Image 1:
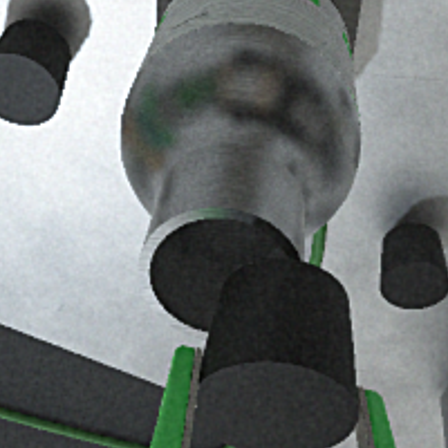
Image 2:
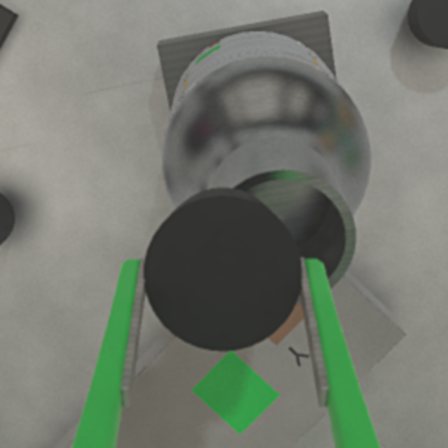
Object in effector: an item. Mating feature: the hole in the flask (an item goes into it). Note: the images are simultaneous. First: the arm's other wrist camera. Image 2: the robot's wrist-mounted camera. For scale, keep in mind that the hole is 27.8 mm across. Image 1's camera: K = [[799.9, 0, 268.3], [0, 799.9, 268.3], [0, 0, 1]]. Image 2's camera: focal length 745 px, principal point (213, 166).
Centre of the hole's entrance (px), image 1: (221, 279)
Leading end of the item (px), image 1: (284, 303)
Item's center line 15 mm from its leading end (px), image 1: (278, 366)
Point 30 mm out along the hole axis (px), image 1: (205, 388)
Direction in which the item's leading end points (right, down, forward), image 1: [0.08, -0.72, 0.68]
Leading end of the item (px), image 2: (222, 245)
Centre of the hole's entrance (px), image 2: (281, 240)
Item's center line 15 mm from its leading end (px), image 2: (222, 261)
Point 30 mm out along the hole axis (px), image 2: (295, 308)
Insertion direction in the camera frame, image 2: [0.01, -0.30, 0.95]
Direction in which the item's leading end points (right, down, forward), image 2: [0.01, -0.11, 0.99]
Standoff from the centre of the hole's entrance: 2.6 mm
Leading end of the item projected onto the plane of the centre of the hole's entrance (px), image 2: (222, 240)
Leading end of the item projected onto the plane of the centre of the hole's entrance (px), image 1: (284, 295)
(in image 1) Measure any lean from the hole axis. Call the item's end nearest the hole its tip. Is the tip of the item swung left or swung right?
It's swung right.
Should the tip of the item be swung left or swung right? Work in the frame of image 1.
It should be swung left.
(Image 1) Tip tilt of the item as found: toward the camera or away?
As found, the tip is tilted 11° toward the camera.
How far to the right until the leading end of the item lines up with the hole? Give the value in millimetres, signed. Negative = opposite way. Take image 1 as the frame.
-12.5
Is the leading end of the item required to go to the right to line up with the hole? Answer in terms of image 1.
No
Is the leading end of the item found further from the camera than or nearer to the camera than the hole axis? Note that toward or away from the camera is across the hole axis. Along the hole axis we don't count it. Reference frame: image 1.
Further
